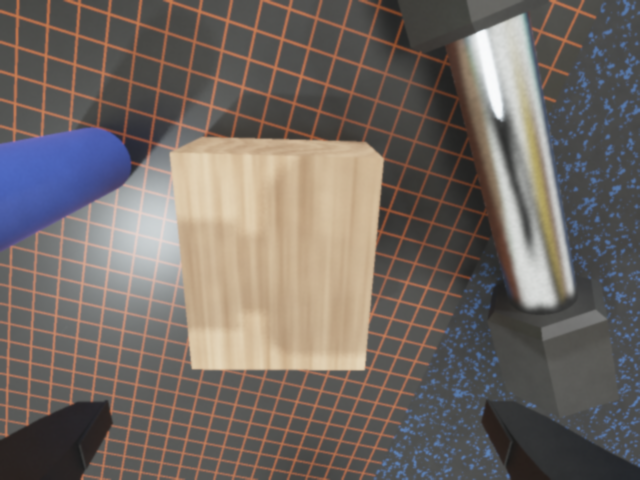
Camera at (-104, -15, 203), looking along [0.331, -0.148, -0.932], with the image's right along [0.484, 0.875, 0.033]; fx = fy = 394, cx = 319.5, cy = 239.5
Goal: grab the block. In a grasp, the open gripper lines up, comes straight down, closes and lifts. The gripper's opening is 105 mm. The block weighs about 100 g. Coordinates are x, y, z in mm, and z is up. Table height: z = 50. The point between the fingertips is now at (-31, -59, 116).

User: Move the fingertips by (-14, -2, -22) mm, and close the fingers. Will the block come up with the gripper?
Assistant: No

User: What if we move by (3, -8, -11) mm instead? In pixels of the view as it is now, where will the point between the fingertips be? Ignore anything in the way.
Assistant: (283, 399)

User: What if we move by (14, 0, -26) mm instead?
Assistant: (321, 381)
